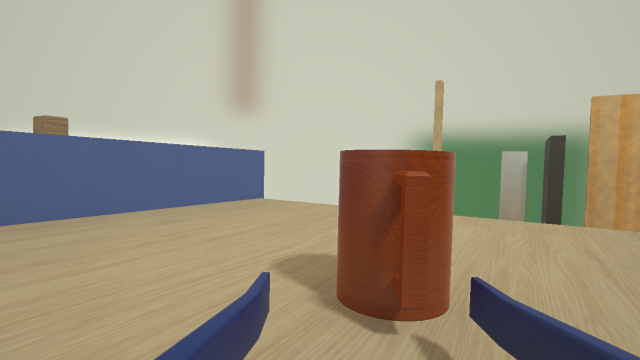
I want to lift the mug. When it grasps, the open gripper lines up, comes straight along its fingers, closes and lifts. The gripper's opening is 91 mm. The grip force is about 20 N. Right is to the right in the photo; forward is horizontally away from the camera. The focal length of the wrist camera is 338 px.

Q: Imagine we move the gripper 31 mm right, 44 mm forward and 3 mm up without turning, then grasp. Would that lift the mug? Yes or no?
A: Yes

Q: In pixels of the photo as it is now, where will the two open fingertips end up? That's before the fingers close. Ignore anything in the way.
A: (333, 259) and (489, 263)

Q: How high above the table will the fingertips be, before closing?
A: 33 mm
